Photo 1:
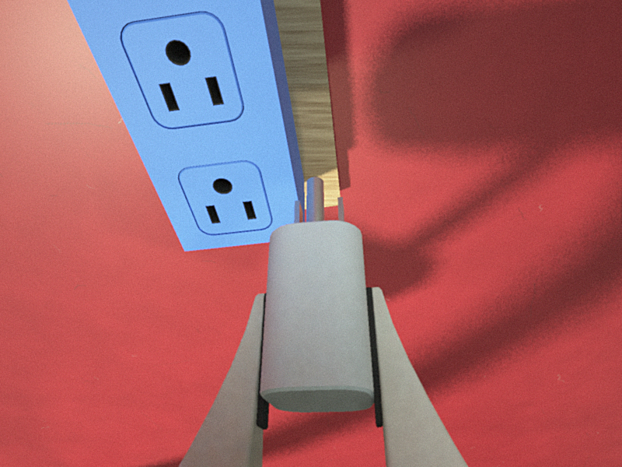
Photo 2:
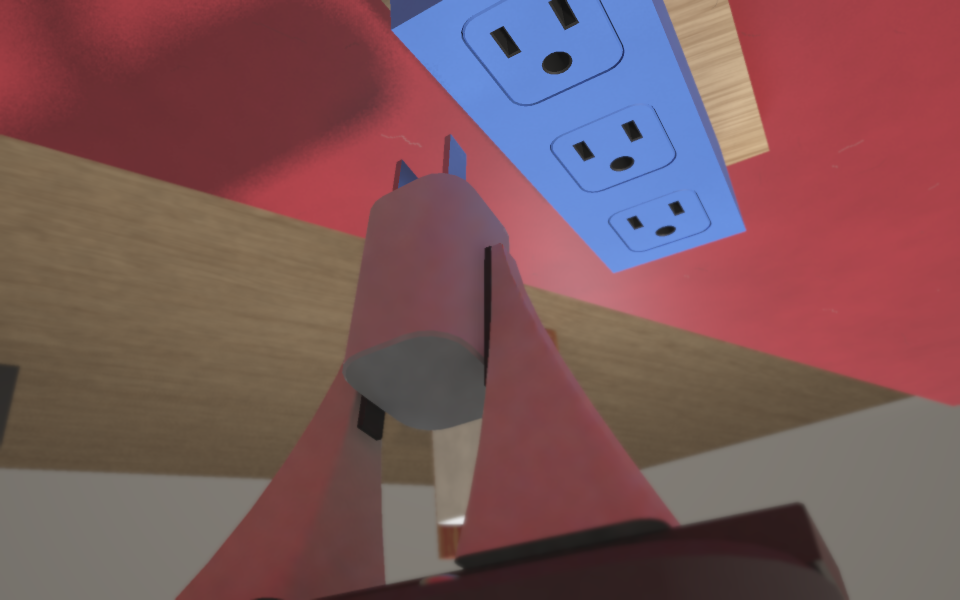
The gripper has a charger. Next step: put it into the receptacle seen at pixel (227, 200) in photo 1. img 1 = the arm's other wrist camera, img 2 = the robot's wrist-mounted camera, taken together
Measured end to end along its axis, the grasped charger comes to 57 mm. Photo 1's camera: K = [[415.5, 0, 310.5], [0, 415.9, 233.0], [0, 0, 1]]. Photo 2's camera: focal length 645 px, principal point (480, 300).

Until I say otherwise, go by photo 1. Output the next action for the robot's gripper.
Tilt the charger's tail end 16° toward the viewer, pivoting on its leading end. Move the charger 27.4 mm to the left and 16.0 mm away from the viewer. Then guide it straight in.
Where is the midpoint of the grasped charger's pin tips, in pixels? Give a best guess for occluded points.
(317, 193)
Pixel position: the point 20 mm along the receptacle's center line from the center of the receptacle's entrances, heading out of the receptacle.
(218, 242)
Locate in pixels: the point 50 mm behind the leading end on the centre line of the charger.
(319, 370)
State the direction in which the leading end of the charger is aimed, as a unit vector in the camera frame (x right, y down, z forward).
[0.00, -0.85, 0.53]
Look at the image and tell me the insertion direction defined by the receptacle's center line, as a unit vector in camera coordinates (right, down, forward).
[-0.02, -0.67, 0.74]
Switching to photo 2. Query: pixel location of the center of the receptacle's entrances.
(545, 45)
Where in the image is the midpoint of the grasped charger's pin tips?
(444, 173)
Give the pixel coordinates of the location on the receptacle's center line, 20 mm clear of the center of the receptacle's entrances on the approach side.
(559, 122)
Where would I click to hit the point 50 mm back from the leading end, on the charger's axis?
(432, 355)
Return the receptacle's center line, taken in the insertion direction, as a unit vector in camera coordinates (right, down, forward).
[-0.09, -0.90, 0.43]
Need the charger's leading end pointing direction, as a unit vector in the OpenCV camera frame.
[0.01, -0.76, 0.65]
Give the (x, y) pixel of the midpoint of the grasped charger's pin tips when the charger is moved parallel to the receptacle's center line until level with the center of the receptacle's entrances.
(440, 127)
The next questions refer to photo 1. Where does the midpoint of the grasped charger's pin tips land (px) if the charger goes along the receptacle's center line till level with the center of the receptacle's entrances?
(316, 168)
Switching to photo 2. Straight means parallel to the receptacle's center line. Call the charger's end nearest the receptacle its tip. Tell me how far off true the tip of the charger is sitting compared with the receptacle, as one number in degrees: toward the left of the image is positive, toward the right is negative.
-4°
